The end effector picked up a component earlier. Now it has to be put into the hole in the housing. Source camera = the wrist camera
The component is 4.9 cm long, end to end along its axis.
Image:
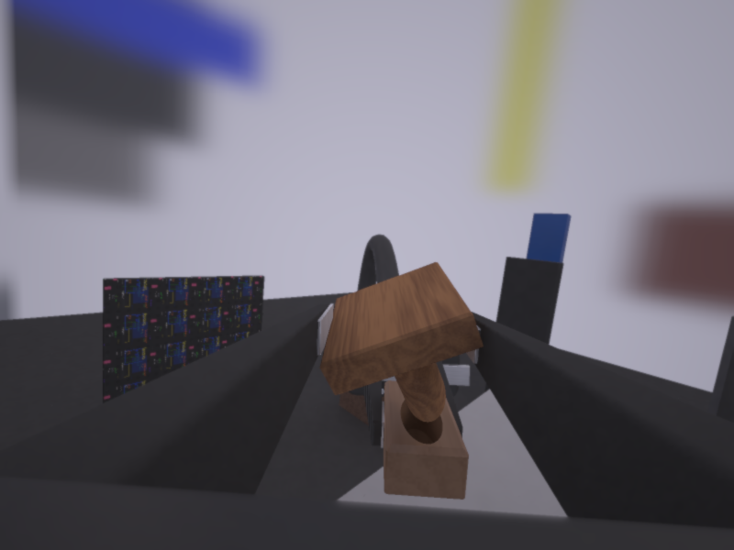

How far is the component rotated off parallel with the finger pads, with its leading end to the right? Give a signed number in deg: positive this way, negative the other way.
24
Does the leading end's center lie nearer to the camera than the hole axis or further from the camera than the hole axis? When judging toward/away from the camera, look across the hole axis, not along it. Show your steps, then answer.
Leading end at (423, 387), hole at (420, 416)
Gap along the axis ≈ 16.3 mm
Pushed straight in, it lands at (421, 419)
Its miss has a component of 2.6 px nearer to the camera
Scale that way ≈ 1.16 px/mm
Offset = 2.6 / 1.16 = 2.2 mm
Answer: nearer
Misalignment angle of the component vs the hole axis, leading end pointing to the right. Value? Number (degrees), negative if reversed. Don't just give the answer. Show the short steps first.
Leading end at (423, 387)
30 mm back along its center line: (402, 338)
If it were straight, that would be at (427, 327)
The difference has a component of 23.6 px to the left
At about 2.19 px/mm, that's 23.6 / 2.19 = 10.8 mm
Its rear end leans asin(10.8 / 30) = 21° that way, so its leading end points to the right
Answer: 21
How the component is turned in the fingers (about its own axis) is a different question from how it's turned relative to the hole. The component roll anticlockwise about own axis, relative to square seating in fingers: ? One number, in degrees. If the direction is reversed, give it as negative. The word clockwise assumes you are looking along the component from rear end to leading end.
3
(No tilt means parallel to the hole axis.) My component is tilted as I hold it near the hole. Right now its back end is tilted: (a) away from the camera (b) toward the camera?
b
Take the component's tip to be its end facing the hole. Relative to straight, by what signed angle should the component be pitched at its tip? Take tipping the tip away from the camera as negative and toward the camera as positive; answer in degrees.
+18°
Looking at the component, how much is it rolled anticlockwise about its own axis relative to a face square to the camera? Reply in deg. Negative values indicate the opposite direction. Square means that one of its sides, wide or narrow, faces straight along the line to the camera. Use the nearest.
-7
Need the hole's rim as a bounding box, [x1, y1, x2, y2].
[400, 395, 442, 443]
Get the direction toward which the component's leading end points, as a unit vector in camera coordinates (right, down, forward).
[0.37, 0.87, 0.32]
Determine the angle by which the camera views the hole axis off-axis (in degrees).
59
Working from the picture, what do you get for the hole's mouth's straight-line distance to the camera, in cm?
16.9 cm
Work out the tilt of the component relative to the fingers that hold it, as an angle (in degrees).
77
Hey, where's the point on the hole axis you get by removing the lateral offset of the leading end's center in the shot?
(422, 385)
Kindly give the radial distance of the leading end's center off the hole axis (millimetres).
2.3
